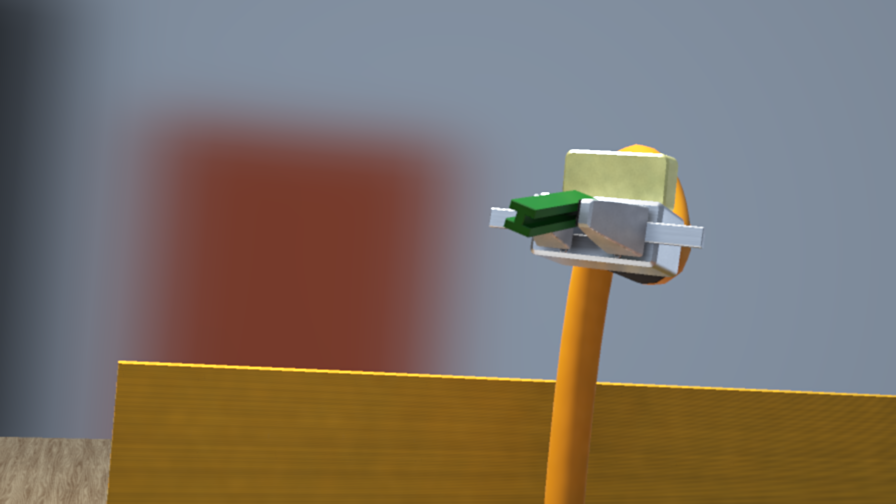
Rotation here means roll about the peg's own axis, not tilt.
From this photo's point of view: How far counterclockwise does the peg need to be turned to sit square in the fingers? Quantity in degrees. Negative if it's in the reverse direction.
+15
